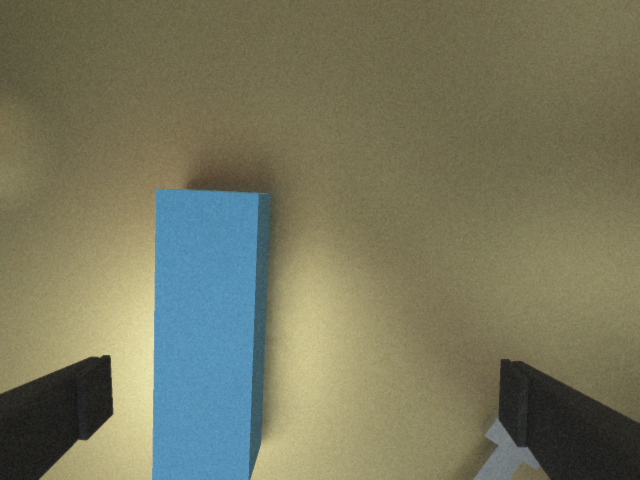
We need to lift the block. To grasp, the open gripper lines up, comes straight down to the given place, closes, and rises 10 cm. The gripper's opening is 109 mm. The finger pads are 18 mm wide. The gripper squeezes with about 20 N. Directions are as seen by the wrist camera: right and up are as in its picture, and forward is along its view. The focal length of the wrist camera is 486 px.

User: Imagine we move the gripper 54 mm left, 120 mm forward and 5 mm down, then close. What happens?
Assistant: It's held firmly, and lifts cleanly.

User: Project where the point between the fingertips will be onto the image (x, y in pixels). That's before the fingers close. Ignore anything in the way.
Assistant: [207, 327]
